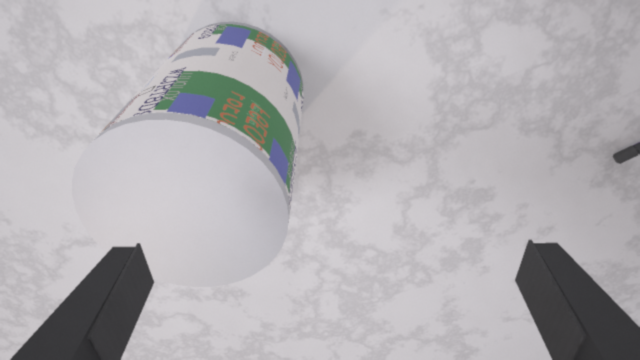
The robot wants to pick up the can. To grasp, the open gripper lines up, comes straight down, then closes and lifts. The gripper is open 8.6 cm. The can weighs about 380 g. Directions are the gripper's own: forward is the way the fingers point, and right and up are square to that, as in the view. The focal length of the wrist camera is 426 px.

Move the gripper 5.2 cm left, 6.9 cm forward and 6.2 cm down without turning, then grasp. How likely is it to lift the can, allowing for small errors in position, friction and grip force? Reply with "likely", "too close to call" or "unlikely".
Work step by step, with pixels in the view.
Open fingertips: [122, 250] and [311, 248]
Their height above the table: 8.5 cm
Way in: clear.
The fingers overlap it by 2.5 cm from their tips.
They meet a corner or a slope.
That's too steep for friction to hold.
Answer: unlikely

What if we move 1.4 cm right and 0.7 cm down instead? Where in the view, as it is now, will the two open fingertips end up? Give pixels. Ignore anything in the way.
[213, 284] and [573, 282]

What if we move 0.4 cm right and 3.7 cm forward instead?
[203, 174] and [489, 170]
